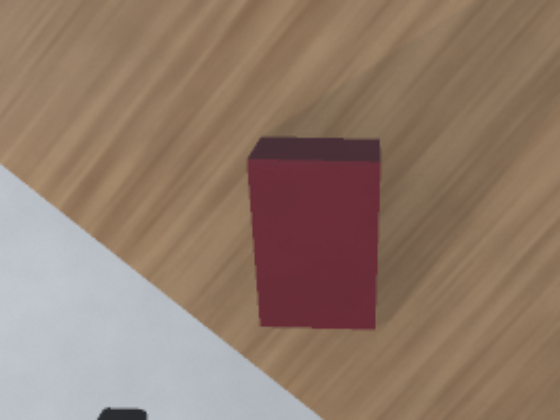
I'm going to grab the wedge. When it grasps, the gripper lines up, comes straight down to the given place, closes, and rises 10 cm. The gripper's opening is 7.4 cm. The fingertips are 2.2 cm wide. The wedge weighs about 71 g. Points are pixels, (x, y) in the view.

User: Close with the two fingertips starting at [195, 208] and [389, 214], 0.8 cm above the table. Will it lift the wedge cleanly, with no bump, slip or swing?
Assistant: Yes
